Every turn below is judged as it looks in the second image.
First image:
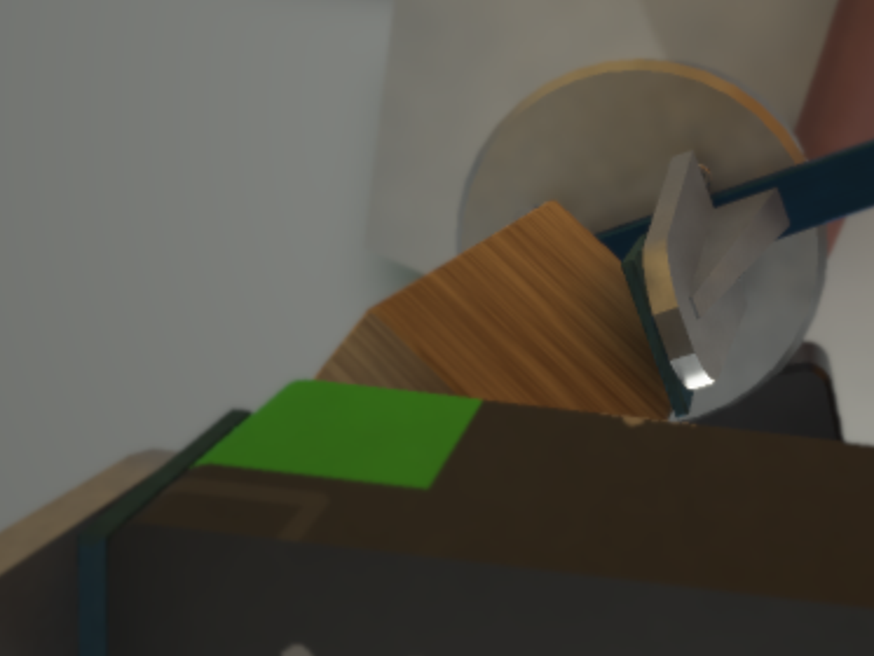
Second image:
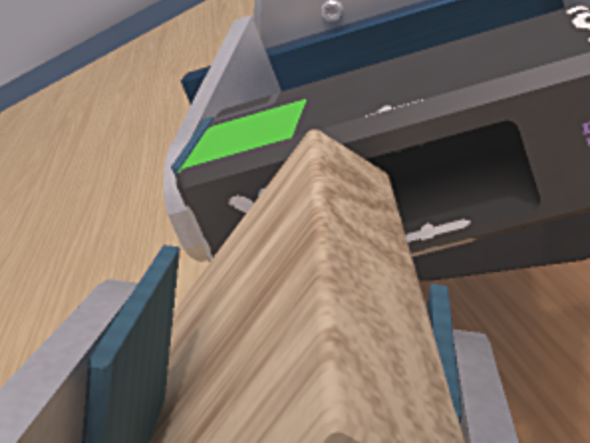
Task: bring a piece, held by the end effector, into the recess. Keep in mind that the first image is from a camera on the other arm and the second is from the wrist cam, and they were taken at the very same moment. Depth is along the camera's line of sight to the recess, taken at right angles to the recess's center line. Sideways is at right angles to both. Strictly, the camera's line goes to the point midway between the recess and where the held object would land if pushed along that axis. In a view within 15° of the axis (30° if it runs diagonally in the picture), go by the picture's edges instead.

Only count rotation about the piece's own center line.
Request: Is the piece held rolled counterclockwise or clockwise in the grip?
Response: clockwise
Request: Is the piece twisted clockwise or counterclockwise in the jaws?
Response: clockwise
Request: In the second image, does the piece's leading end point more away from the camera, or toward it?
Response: away
